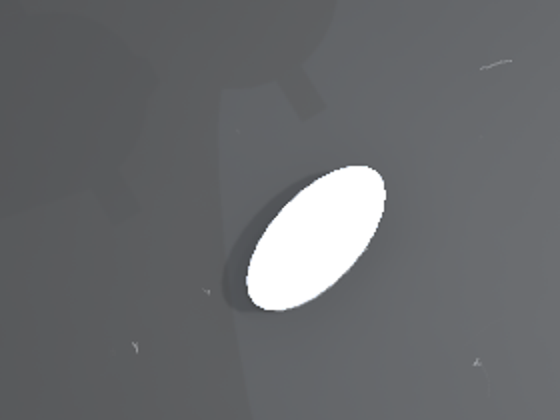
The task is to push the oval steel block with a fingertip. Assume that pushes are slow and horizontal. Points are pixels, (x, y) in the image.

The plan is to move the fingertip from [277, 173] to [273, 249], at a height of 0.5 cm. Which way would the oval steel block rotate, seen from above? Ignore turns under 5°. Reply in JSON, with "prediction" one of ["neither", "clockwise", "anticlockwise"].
{"prediction": "anticlockwise"}

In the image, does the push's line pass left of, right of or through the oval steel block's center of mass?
Left of it

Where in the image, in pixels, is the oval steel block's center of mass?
[317, 239]

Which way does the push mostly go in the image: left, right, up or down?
down
